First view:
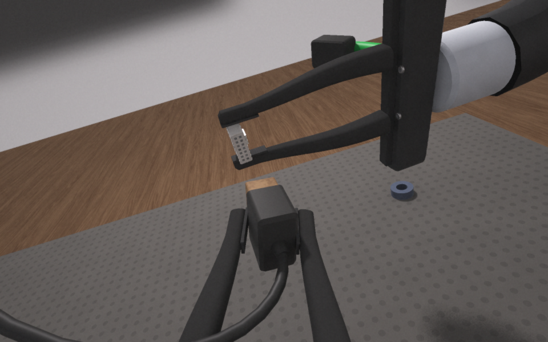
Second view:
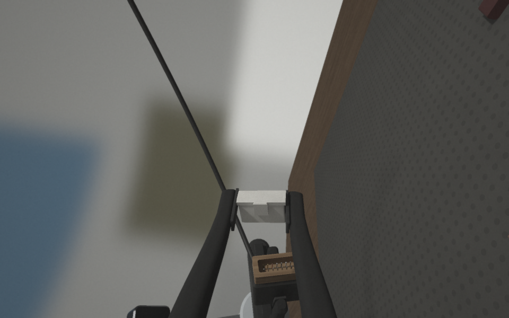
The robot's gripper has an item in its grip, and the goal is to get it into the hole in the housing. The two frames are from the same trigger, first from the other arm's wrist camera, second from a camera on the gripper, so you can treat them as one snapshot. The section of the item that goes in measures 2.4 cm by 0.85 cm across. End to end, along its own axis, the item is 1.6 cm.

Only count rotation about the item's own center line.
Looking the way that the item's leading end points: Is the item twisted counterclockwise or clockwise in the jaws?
Clockwise
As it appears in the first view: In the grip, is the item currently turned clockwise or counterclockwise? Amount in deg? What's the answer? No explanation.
3 degrees counterclockwise
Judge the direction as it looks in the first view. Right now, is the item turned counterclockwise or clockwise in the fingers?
Counterclockwise
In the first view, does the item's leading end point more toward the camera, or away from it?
Toward
